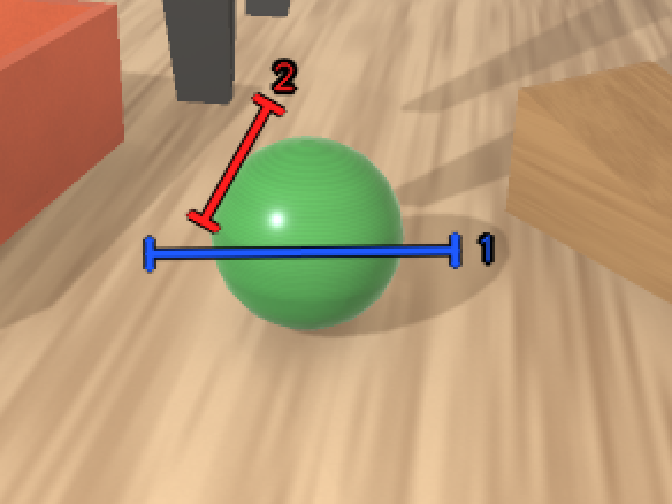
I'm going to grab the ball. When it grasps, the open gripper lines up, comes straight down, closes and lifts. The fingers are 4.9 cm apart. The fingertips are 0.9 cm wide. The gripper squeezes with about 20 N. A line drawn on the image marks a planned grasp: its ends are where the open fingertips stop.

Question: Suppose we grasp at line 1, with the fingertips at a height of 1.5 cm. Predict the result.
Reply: It's held firmly, and lifts cleanly.
